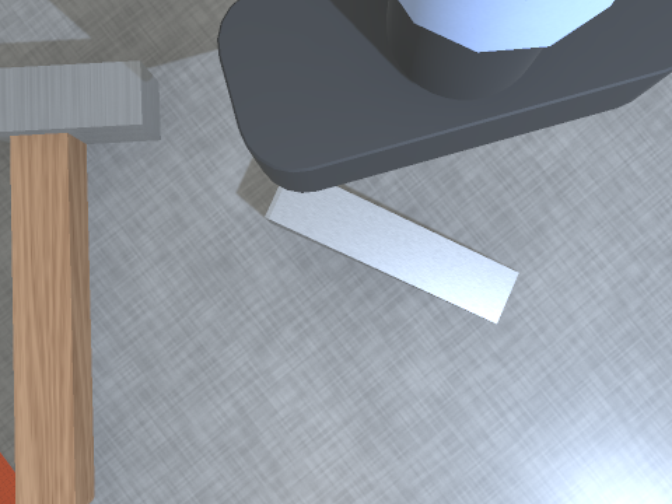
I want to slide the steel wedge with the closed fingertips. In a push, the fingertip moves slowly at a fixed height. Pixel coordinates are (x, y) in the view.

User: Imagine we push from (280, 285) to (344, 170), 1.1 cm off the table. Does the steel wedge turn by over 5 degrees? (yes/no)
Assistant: yes

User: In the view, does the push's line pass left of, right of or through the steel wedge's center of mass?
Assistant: Left of it

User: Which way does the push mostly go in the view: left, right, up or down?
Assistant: up
